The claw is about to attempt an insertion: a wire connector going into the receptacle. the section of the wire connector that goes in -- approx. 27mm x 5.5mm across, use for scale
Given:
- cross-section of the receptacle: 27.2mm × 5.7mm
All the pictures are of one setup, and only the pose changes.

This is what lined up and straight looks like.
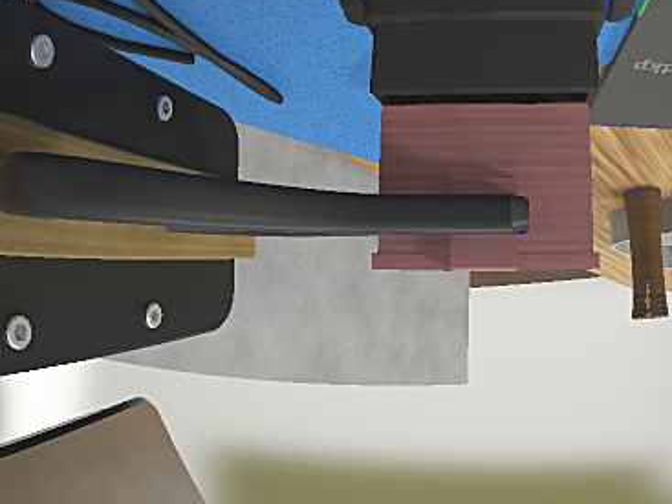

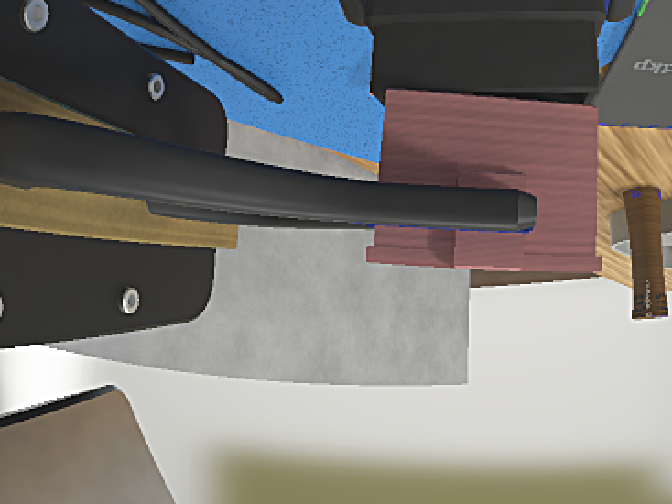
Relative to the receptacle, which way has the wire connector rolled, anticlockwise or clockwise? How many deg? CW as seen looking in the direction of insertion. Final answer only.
10° clockwise
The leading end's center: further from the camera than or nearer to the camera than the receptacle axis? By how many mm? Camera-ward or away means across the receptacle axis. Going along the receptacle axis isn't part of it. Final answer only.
2 mm nearer

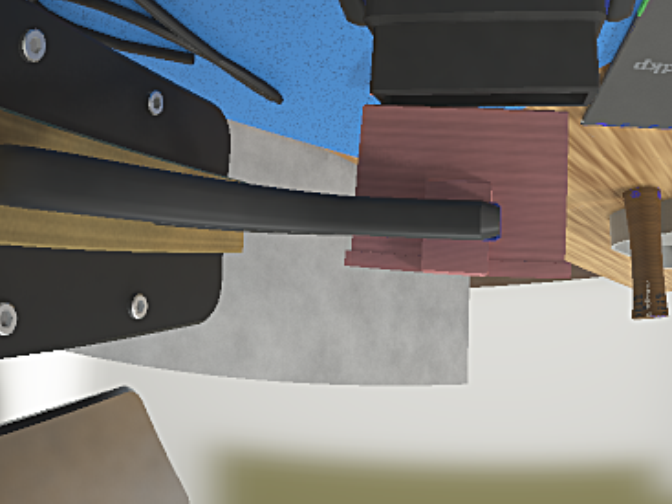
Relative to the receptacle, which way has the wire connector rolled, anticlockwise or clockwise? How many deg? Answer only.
0°
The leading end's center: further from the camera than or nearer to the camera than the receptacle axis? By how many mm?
0 mm

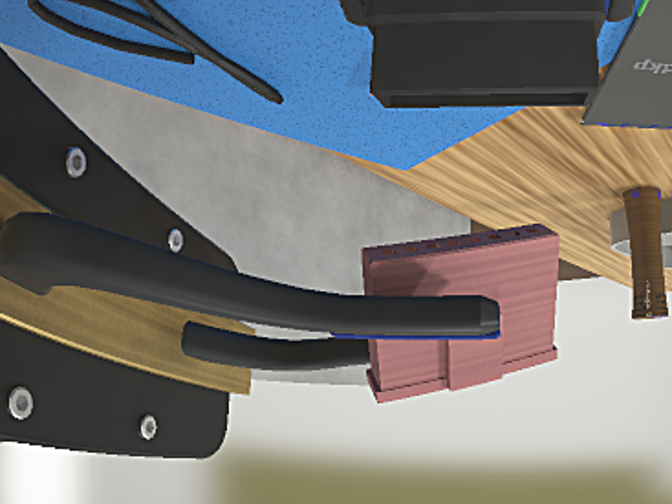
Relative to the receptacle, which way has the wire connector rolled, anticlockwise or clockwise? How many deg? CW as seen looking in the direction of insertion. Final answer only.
28° clockwise
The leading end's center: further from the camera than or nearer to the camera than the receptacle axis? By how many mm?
3 mm further

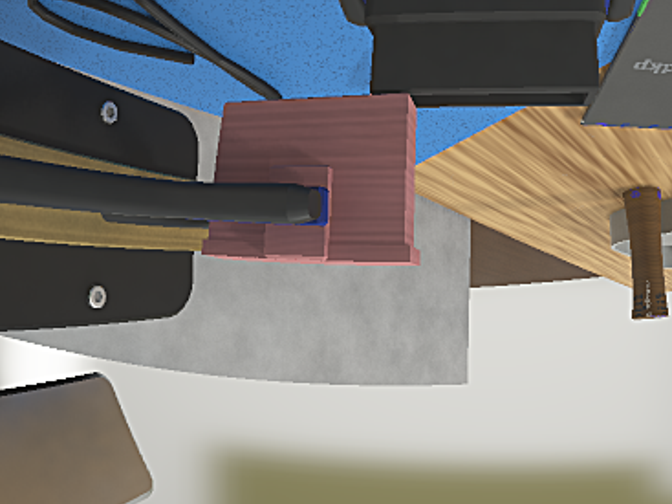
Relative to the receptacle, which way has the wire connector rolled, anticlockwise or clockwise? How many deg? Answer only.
1° anticlockwise

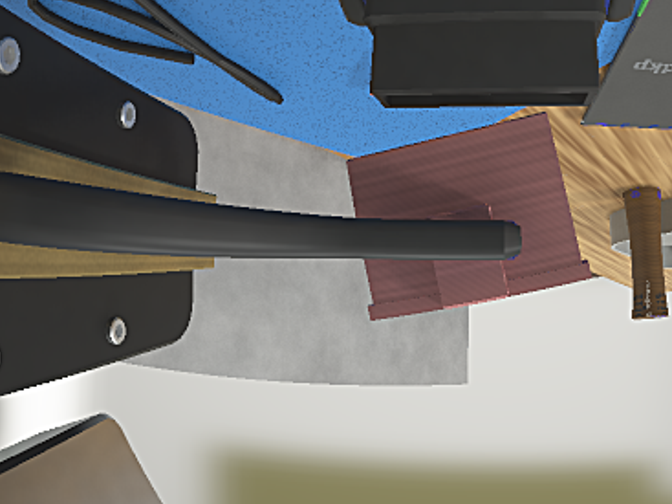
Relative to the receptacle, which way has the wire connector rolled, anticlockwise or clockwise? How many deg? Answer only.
6° anticlockwise
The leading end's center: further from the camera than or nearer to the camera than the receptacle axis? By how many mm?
0 mm

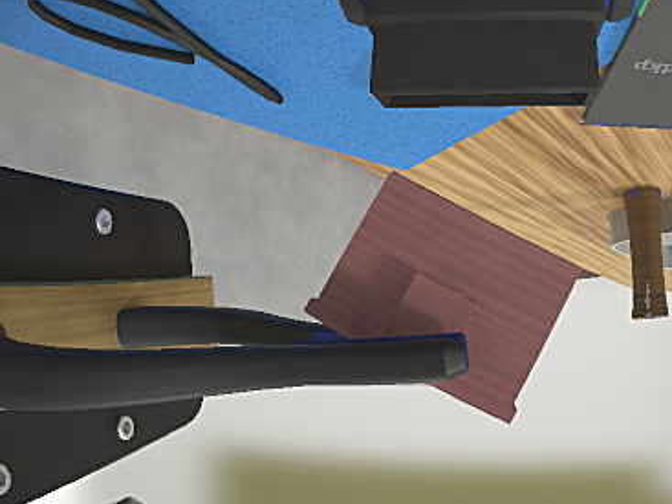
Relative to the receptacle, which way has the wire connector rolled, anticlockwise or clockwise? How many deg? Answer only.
2° clockwise
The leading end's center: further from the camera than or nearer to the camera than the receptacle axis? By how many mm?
0 mm

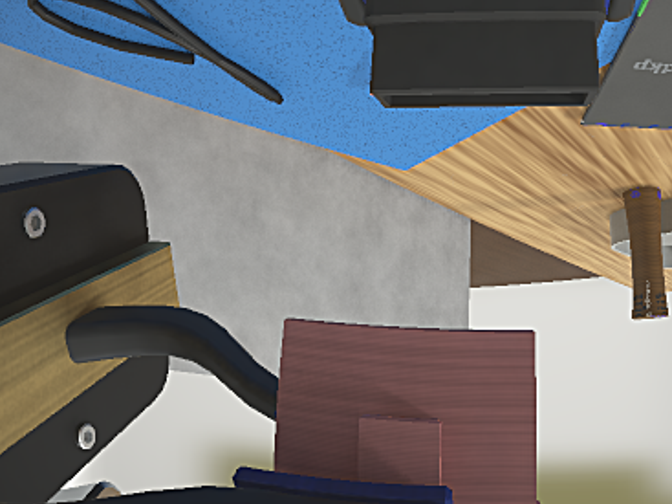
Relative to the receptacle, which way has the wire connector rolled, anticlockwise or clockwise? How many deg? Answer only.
3° clockwise
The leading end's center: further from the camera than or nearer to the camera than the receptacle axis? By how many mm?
10 mm nearer
